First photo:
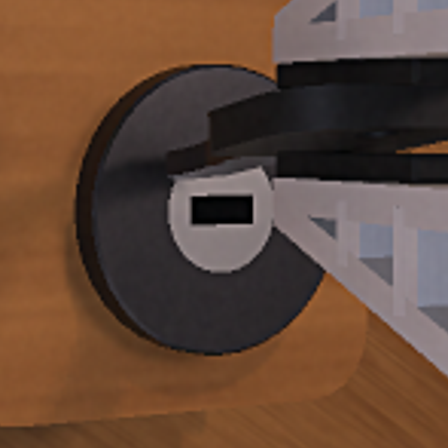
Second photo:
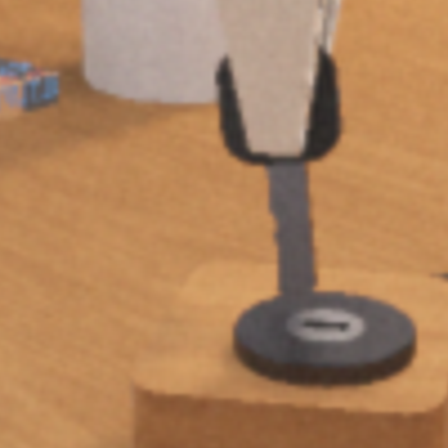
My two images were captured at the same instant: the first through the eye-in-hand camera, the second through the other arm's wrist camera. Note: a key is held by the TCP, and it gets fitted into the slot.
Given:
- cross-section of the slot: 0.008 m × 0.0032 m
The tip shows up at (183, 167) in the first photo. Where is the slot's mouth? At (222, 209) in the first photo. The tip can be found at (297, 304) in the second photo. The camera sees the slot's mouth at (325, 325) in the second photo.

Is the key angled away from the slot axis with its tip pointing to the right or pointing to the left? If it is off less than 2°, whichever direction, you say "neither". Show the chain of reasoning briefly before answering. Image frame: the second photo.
Tip at (297, 304)
20 mm back along its center line: (287, 191)
If it were straight, that would be at (299, 196)
The difference has a component of 12.3 px to the left
At about 5.86 px/mm, that's 12.3 / 5.86 = 2.1 mm
Its rear end leans asin(2.1 / 20) = 6° that way, so its tip points to the right
Answer: Right
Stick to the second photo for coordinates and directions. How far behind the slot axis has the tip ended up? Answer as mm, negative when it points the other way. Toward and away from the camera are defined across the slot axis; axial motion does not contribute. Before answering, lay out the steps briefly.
The second photo: tip at (297, 304), slot at (325, 325)
The first photo: tip at (183, 167), slot at (222, 209)
Let g be the gap along the axis, d the offset away from the second photo's camera, and s the offset to the right in the second photo
s ≈ -5.0 mm
In the second photo it looks 3.6 mm out along the axis: 0.91 g + 0.41 d = 3.6
In the first photo it looks -4.2 mm across the axis (down is positive): -0.97 d - 0.25 s = -4.2
Solving: g = 1.4 mm, d = 5.6 mm
Answer: 5.6
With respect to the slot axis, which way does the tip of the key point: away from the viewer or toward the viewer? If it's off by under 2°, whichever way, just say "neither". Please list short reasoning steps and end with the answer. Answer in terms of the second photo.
If it were straight, the key would be seen about 67° from end-on
It's seen about 76° from end-on
Its rear end leans 76 - 67 = 9° away from the viewer, so its tip points toward the viewer
Answer: Toward
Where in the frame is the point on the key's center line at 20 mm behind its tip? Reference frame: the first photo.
(265, 143)
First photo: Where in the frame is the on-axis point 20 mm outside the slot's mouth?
(329, 218)
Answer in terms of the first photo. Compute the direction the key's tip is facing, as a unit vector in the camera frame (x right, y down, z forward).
[-0.35, 0.13, 0.93]
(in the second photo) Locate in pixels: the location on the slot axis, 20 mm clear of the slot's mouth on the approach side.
(328, 216)
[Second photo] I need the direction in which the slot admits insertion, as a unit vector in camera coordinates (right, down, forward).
[-0.04, 0.93, 0.37]
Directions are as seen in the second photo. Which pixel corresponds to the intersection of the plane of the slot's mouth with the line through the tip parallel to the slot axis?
(297, 312)
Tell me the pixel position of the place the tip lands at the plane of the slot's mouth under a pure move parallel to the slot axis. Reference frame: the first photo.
(176, 166)
